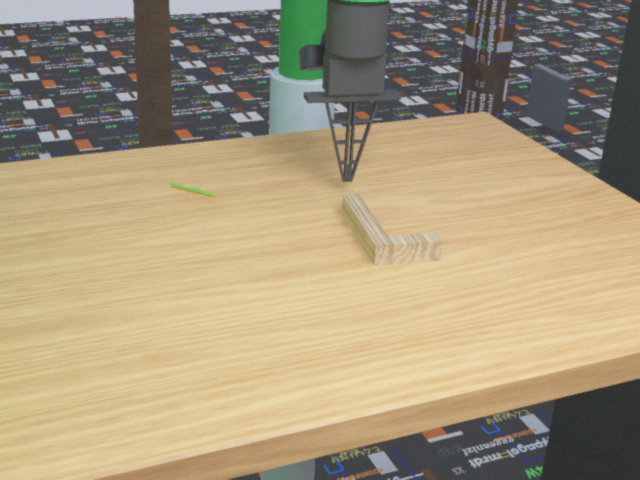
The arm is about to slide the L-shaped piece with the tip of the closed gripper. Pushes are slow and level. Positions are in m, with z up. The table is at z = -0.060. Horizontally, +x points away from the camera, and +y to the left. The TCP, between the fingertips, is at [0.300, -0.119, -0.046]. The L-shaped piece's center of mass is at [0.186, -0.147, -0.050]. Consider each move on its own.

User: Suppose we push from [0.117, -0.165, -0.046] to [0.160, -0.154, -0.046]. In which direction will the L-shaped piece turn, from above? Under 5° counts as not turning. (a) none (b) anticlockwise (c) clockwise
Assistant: a

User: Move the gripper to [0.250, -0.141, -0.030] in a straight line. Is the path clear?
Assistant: Yes

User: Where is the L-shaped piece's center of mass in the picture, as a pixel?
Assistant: [380, 233]

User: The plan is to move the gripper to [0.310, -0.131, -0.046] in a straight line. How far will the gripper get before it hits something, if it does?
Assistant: All the way

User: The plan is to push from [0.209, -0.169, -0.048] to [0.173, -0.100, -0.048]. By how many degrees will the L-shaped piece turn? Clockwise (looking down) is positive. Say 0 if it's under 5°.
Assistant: -43

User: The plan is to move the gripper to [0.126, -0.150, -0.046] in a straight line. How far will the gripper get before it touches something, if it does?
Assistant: About 0.045 m

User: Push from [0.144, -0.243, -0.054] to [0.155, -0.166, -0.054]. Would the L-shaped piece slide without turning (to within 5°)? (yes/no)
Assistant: yes

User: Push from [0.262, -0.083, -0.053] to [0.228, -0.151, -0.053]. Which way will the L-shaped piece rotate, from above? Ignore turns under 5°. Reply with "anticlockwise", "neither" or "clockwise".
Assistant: clockwise

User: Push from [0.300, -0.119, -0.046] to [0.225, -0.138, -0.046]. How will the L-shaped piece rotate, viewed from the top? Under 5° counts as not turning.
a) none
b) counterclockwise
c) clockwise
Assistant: a

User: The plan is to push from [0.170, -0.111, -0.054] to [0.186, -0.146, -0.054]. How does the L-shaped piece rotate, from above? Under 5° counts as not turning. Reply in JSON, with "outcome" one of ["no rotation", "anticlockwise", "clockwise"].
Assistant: {"outcome": "no rotation"}

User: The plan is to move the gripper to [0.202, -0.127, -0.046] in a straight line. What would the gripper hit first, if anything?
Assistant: The L-shaped piece

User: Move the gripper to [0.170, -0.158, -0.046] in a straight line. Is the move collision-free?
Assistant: No.
